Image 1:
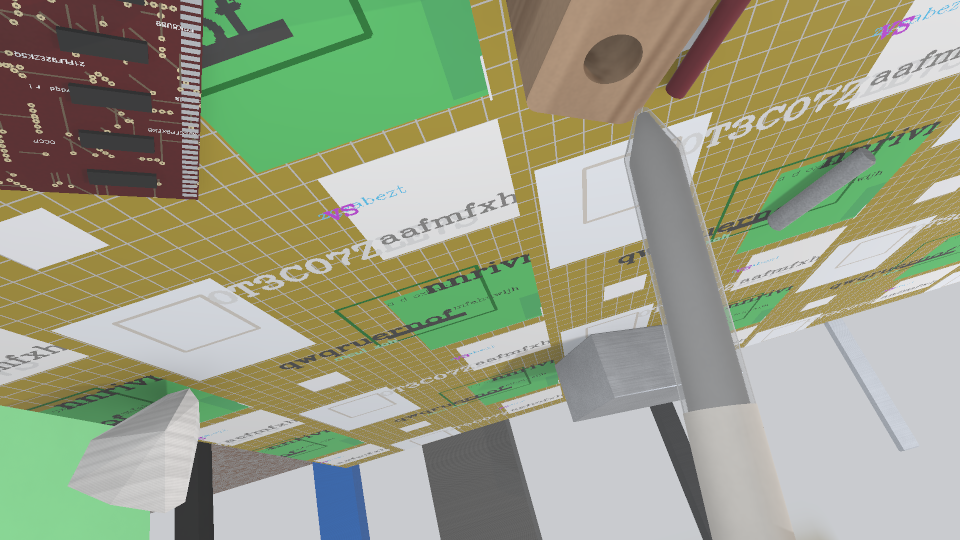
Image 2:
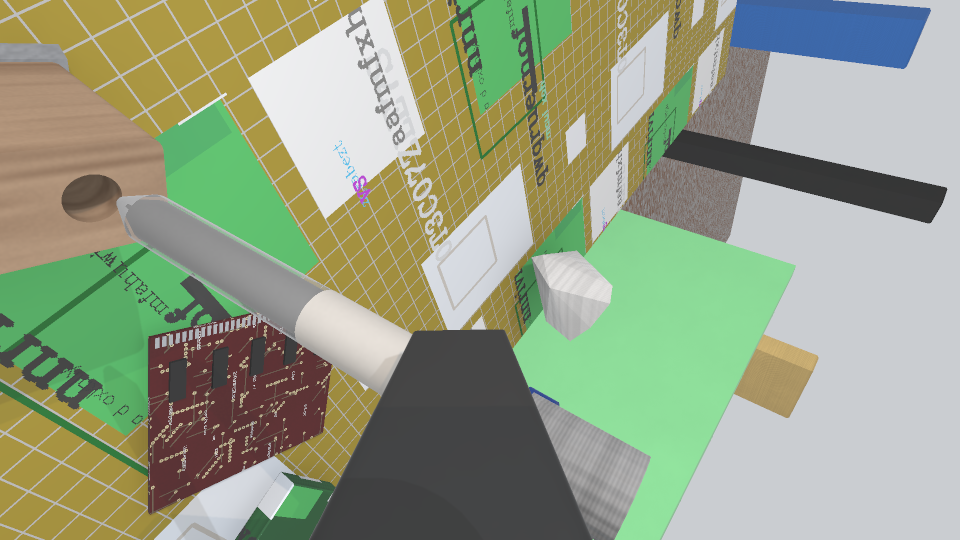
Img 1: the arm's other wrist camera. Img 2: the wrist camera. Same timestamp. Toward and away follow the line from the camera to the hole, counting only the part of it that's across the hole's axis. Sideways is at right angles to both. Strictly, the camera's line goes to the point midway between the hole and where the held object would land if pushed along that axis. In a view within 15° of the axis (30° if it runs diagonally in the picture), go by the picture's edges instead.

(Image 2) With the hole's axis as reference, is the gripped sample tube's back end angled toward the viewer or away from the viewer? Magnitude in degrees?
away, 2°

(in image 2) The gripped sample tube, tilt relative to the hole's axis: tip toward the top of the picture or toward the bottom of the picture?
down

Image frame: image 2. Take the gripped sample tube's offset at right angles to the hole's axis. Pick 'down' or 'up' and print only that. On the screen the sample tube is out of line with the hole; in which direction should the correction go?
down

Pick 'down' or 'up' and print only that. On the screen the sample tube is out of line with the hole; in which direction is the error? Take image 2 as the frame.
up
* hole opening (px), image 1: (612, 60)
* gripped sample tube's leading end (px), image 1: (641, 111)
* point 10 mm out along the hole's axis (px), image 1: (627, 104)
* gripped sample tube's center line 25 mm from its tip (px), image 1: (679, 257)
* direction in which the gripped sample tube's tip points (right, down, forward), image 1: [-0.10, -0.93, 0.36]
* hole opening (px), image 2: (93, 198)
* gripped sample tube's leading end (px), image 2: (122, 202)
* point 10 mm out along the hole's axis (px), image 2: (118, 223)
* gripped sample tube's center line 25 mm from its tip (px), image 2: (220, 259)
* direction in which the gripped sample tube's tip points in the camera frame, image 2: [-0.84, -0.40, 0.35]
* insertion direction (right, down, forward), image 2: [-0.75, -0.49, 0.44]
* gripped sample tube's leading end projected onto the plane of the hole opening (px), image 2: (98, 179)
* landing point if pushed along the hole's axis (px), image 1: (627, 70)
